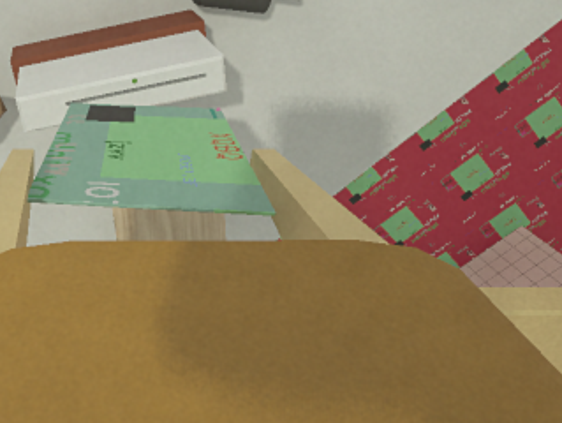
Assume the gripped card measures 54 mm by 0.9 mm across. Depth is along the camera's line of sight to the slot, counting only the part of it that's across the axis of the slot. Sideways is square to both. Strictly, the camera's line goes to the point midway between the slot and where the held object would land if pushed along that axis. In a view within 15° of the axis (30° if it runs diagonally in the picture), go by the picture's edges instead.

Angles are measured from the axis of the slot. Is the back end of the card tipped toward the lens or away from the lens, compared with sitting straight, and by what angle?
Toward the lens, 10°
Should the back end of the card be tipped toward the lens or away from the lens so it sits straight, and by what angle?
Away from the lens, 10°
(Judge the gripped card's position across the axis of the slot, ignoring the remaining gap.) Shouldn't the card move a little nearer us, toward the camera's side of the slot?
Yes
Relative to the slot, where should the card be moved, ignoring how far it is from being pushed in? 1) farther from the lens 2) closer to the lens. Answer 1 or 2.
2
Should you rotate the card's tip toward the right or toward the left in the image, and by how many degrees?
Toward the left, 5°
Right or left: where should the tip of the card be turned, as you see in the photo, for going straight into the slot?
left
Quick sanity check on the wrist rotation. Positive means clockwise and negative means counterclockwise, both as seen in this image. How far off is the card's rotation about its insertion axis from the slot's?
12°
